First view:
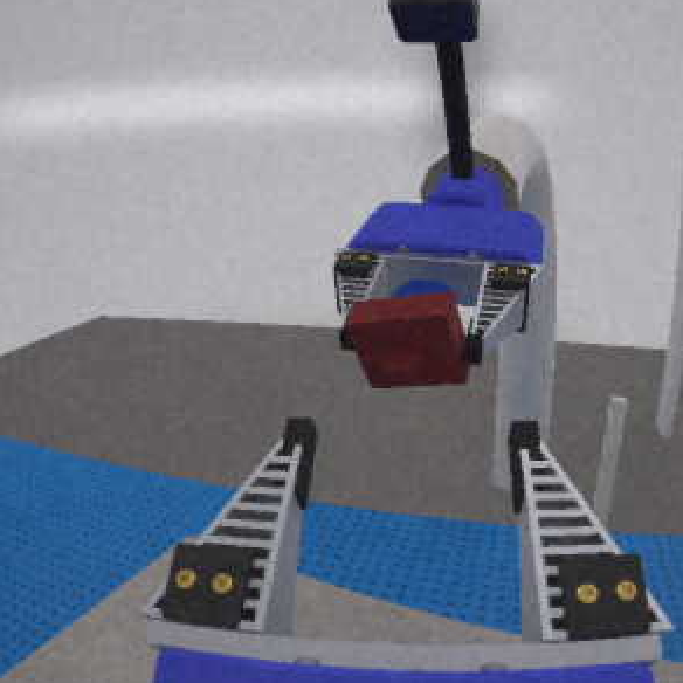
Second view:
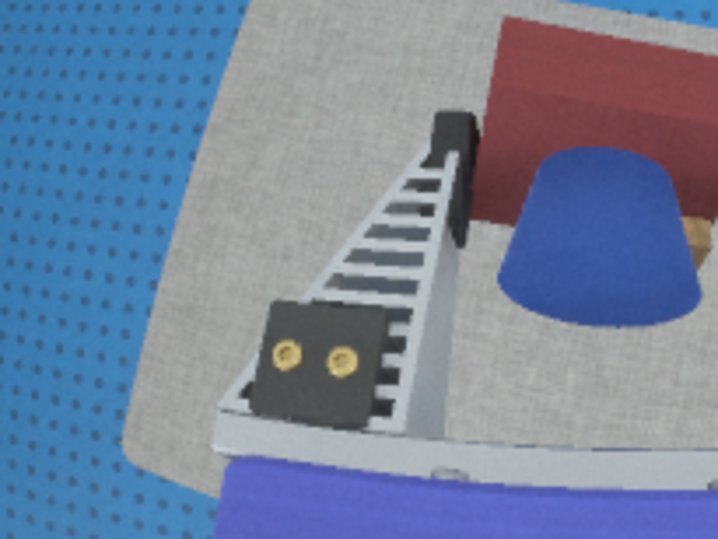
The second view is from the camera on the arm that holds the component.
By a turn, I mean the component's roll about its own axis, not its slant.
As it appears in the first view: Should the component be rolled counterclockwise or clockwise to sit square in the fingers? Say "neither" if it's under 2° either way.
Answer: Clockwise
